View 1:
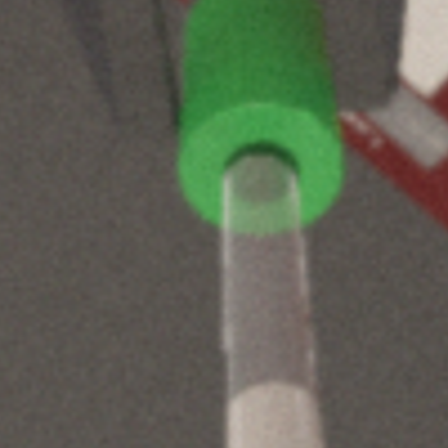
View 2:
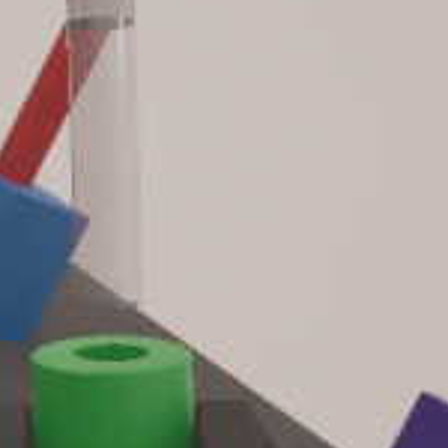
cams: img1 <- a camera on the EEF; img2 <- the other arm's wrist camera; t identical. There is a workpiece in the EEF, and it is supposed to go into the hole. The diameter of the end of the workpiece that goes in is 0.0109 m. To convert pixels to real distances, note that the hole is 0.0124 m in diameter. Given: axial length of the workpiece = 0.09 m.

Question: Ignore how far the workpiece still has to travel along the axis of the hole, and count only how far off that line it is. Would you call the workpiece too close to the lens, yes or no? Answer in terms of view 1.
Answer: Yes
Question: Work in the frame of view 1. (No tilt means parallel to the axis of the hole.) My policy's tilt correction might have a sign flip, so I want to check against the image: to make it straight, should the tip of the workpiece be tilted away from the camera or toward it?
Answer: The tip should be tilted away from the camera.
